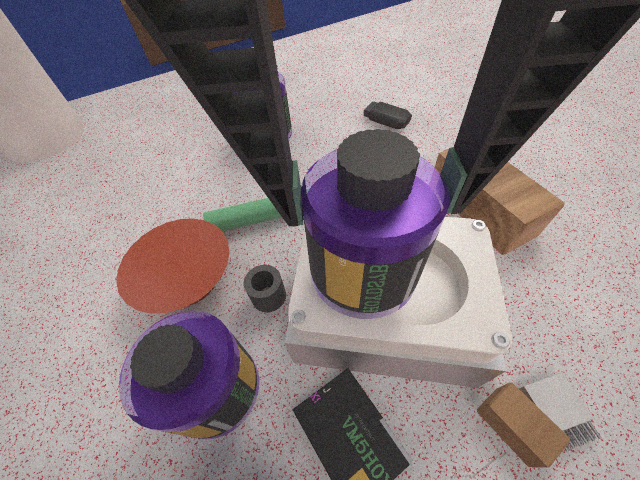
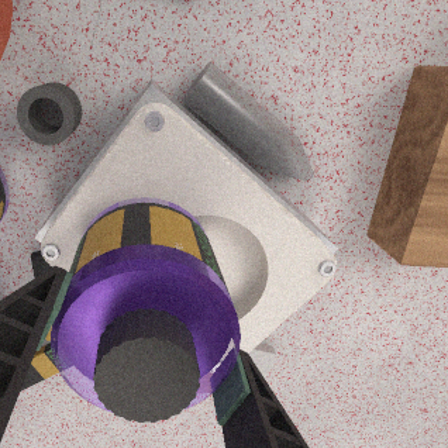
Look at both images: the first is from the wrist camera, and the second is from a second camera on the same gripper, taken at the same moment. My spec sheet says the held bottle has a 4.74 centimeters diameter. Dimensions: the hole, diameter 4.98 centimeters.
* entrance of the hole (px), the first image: (413, 274)
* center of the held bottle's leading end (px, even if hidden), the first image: (362, 271)
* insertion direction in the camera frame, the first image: [0.06, 0.59, 0.81]
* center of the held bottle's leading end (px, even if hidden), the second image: (144, 260)
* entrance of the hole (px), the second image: (203, 276)
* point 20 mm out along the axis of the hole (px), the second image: (209, 303)
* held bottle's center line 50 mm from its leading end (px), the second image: (146, 342)
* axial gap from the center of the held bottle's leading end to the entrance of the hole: 8 mm
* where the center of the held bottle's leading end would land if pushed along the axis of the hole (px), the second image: (145, 250)
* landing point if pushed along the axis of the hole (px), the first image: (362, 280)
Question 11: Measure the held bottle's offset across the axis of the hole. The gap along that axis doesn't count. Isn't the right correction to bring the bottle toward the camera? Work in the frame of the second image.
No
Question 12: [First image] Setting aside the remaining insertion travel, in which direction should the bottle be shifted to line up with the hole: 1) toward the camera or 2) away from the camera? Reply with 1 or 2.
2
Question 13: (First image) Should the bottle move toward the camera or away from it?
away
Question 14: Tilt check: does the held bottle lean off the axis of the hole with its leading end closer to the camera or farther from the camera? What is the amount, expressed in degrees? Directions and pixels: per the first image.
closer, 1°
